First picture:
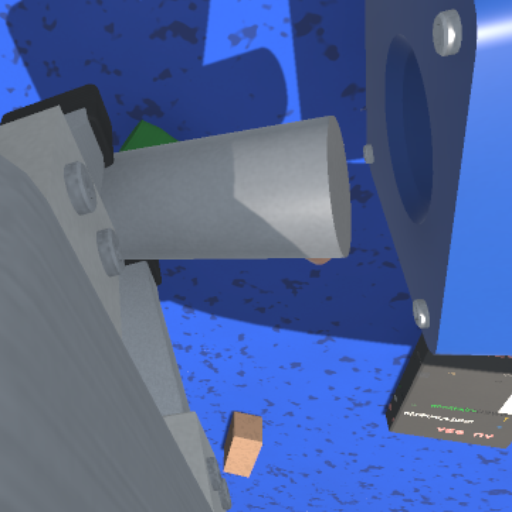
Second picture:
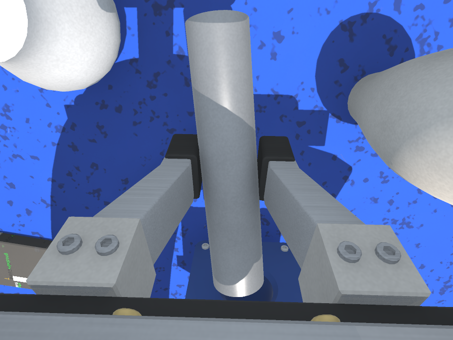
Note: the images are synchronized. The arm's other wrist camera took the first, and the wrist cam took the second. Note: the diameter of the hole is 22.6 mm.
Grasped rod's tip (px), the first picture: (340, 186)
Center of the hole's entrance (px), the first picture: (404, 131)
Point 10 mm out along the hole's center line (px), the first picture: (325, 143)
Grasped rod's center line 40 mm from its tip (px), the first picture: (111, 207)
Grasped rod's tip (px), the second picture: (238, 278)
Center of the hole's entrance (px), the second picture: (248, 285)
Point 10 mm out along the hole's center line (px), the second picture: (249, 268)
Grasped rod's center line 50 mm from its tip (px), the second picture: (228, 161)
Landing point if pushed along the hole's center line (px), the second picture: (237, 294)
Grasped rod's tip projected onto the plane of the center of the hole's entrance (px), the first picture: (412, 178)

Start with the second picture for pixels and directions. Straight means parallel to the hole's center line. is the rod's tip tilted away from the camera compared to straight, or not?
no

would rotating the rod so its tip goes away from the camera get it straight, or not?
yes

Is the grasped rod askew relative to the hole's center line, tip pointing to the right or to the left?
Right

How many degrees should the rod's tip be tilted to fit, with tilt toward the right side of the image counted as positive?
-6.8°

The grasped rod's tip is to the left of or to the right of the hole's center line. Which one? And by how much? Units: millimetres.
Left, 4 mm

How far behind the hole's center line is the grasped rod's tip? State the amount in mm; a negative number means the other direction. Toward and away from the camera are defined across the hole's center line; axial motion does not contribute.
-5

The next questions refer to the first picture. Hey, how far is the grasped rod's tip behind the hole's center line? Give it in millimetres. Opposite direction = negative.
-1
